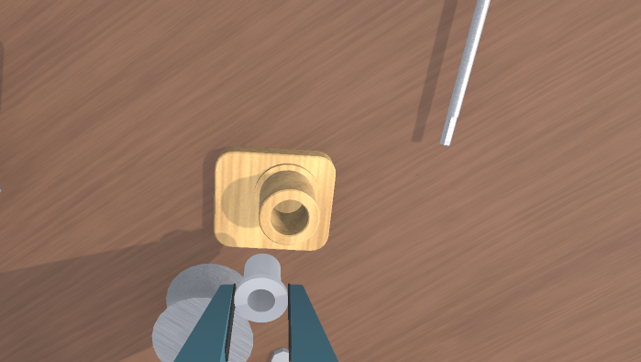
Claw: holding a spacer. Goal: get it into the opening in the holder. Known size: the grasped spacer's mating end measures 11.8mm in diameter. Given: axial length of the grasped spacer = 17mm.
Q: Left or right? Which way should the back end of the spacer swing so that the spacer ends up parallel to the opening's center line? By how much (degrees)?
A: Right, 1 degree
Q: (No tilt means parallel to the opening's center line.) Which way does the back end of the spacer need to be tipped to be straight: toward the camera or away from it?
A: The back end needs to be tipped toward the camera.
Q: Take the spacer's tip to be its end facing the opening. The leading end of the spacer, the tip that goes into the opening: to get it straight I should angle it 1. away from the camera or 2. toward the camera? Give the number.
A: 1
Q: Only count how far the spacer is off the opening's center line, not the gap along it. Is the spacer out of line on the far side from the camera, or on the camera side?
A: On the far side from the camera, 17 mm.
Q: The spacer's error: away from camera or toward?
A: Away from the camera.
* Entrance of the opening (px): (289, 218)
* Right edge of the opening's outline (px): (308, 217)
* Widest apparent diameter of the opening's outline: 38 px
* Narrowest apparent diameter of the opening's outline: 35 px
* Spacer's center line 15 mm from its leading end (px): (261, 296)
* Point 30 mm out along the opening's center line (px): (294, 266)
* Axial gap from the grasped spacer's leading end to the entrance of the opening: 2 mm
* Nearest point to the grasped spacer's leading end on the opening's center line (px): (289, 221)
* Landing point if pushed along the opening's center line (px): (262, 265)
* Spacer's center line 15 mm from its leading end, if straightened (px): (262, 294)
